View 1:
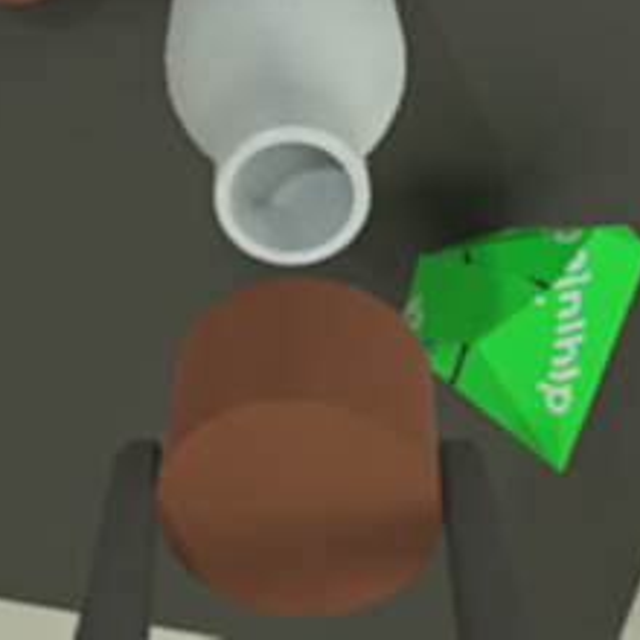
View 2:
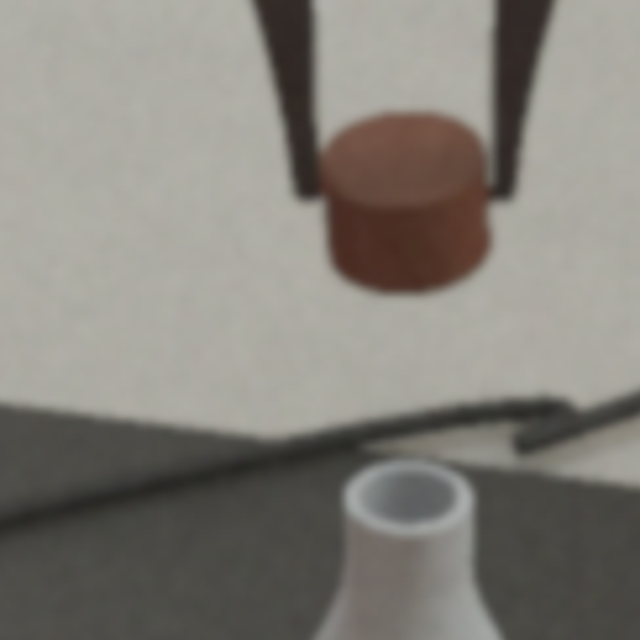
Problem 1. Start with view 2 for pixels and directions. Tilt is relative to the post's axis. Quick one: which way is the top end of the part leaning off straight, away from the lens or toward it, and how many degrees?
Toward the lens, 5°
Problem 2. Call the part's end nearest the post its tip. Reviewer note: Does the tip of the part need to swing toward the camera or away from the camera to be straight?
The tip needs to swing 5° toward the camera.
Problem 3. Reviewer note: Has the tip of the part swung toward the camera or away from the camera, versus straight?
The tip has swung 5° away from the camera.
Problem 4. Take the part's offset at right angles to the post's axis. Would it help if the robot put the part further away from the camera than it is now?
No
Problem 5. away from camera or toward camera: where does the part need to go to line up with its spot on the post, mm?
toward camera, 4.0 mm
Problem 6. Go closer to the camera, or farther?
Closer.
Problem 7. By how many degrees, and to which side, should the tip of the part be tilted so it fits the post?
4° to the left
